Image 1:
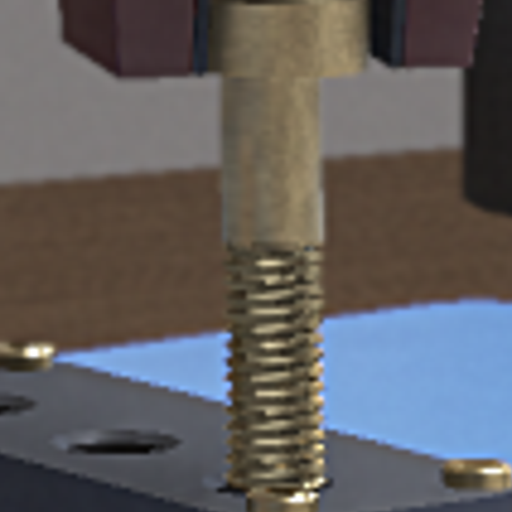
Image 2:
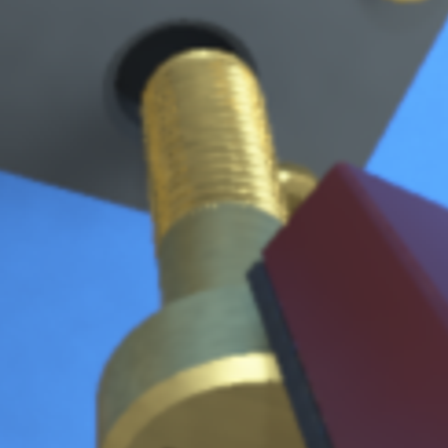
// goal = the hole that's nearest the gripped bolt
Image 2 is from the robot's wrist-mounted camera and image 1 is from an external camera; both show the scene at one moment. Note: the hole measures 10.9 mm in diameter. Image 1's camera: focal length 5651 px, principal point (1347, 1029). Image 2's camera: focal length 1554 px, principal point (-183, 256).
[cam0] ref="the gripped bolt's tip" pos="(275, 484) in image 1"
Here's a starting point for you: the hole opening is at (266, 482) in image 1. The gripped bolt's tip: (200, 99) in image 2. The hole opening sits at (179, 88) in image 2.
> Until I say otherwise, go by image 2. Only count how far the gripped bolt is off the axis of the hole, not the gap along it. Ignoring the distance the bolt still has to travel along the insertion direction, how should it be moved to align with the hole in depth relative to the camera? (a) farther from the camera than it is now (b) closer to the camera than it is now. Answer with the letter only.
b
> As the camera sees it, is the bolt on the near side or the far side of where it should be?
the far side
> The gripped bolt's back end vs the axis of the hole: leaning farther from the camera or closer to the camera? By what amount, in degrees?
0 deg
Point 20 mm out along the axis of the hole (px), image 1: (264, 281)
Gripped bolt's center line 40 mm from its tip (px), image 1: (270, 76)
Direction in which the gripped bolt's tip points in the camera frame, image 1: [-0.04, 0.96, 0.28]
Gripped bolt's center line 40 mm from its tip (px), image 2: (246, 395)
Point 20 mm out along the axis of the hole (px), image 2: (197, 214)
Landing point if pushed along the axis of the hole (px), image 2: (200, 98)
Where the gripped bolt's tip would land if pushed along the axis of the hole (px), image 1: (275, 486)
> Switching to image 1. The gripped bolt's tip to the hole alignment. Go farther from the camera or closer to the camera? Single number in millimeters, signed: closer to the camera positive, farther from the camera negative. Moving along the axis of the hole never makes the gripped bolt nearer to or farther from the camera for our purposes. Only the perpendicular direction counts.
-1.8
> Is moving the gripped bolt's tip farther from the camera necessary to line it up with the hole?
Yes
